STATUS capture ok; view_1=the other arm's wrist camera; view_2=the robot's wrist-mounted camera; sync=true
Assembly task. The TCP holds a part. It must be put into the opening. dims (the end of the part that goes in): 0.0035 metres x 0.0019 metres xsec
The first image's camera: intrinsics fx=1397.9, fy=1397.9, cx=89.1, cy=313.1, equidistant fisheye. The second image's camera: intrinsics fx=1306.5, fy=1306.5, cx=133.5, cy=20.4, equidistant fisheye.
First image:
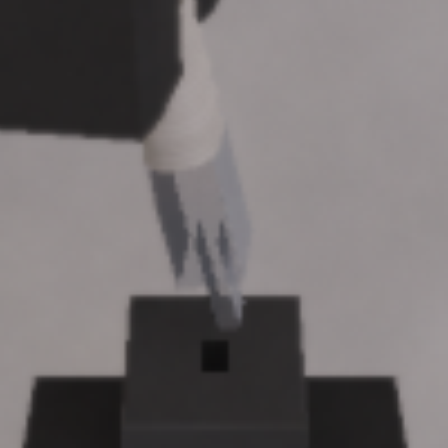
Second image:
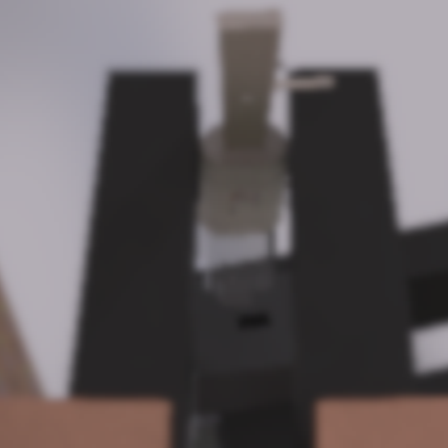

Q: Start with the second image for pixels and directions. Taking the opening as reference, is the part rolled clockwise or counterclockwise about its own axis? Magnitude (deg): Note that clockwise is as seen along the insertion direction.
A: Unclear from this view: probably between 29° clockwise and 4° counterclockwise. A closer look or another angle would help.
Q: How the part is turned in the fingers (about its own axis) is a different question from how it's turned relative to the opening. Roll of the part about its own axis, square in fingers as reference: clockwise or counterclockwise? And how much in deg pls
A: Can't tell exactly from this view: somewhere between 10° clockwise and 23° counterclockwise. I'd look again from closer, or from another side.
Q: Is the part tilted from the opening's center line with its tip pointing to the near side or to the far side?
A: far side
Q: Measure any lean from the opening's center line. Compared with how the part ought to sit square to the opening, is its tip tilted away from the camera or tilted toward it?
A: Away from the camera
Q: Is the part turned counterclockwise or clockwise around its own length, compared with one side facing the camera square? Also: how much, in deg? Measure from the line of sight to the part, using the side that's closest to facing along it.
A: Hard to tell from this view: somewhere between 11° clockwise and 34° counterclockwise. I'd look again from closer, or from another side.
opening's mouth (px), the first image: (214, 355)
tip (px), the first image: (231, 316)
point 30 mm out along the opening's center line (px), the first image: (211, 48)
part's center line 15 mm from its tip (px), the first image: (192, 169)
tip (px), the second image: (235, 299)
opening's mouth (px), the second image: (254, 320)
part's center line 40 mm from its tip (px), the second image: (247, 75)
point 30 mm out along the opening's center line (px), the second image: (267, 124)
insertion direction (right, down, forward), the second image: [0.01, 0.83, 0.56]
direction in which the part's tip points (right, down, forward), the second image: [0.03, 0.69, 0.72]
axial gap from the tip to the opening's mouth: 2.7 mm
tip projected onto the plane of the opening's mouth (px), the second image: (234, 314)
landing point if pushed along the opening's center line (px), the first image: (230, 340)
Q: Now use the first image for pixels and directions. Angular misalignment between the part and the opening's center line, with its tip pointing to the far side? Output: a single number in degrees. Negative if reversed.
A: -3
